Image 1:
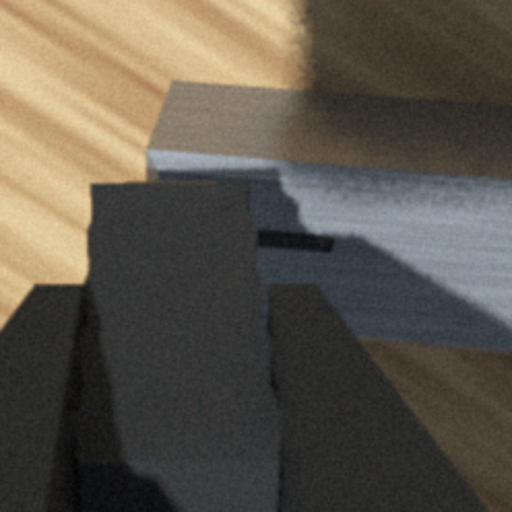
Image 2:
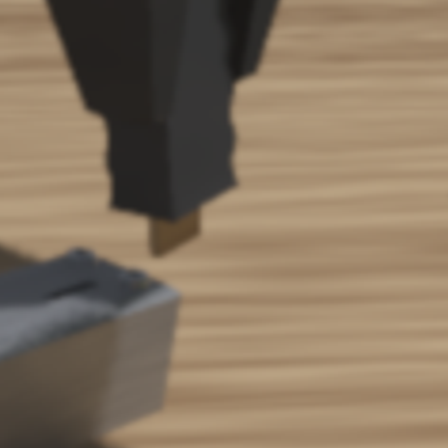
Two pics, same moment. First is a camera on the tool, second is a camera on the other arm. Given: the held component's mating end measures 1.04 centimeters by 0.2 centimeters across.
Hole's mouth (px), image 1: [284, 240]
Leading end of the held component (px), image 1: [169, 188]
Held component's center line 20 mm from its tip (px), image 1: [172, 316]
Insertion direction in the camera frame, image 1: [0.13, -0.31, 0.94]
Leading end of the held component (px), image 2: [175, 245]
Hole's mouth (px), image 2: [71, 290]
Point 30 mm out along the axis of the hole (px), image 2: [95, 101]
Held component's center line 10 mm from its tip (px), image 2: [172, 184]
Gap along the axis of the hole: 7.6 mm
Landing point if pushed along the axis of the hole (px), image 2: [168, 291]
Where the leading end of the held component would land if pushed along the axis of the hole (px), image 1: [178, 157]
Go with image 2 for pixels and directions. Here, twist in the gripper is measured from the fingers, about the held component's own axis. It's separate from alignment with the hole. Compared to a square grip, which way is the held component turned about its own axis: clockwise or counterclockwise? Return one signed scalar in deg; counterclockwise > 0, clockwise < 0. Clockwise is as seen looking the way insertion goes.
0
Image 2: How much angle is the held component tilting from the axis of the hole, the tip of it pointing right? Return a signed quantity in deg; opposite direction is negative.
+11
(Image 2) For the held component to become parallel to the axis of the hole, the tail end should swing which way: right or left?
Right
